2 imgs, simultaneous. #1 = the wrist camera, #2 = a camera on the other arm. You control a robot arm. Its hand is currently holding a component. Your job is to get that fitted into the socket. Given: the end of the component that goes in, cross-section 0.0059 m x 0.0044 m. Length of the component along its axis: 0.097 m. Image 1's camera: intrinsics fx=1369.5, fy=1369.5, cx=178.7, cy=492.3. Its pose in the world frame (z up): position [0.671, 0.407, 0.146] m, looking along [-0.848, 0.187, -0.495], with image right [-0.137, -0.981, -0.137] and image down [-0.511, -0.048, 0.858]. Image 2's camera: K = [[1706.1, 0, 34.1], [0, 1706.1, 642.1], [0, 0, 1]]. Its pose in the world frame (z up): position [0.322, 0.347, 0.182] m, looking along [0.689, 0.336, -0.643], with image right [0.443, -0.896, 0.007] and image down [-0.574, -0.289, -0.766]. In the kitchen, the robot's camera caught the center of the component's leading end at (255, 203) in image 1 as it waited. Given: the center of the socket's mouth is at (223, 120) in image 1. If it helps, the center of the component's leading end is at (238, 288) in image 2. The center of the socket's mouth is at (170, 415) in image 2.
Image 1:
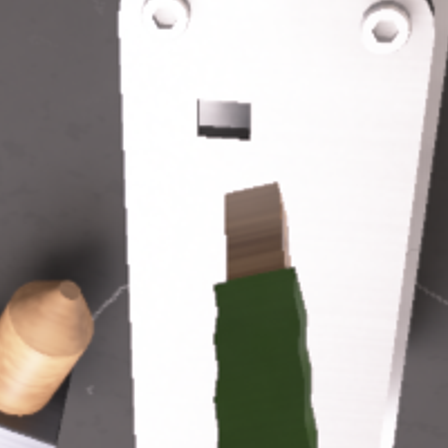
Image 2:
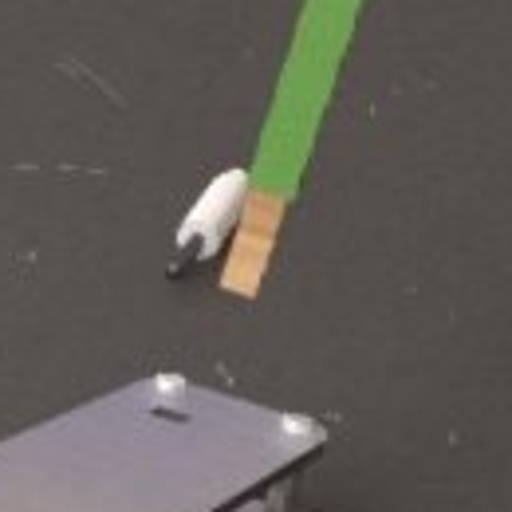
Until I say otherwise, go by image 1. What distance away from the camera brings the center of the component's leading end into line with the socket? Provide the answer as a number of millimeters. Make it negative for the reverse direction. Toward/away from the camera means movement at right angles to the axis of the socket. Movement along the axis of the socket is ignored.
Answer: 4.6

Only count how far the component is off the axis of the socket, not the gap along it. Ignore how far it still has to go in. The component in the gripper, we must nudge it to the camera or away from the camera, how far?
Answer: Away from the camera, 4.6 mm.

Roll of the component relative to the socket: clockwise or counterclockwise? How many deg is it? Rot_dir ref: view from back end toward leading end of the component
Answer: counterclockwise, 15 degrees

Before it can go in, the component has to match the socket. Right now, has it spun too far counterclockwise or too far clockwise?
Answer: counterclockwise

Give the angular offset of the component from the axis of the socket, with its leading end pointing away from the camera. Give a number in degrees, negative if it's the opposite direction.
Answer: 1

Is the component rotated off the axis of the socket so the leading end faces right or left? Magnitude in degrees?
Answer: left, 7 degrees

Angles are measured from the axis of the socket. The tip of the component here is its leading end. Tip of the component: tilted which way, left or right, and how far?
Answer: 7° to the left

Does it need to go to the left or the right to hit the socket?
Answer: left
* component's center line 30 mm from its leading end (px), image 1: (264, 386)
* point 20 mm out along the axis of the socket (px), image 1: (202, 212)
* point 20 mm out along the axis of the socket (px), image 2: (192, 300)
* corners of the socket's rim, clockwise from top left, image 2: (146, 412), (159, 406), (194, 417), (181, 424)
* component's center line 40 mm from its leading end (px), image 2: (321, 43)
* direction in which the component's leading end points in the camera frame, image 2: [-0.25, 0.83, 0.50]
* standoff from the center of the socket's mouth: 23.1 mm
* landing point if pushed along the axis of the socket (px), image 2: (211, 421)
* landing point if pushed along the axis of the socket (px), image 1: (276, 96)

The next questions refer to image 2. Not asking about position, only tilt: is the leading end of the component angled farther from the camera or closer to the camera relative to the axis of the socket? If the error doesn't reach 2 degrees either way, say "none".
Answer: farther
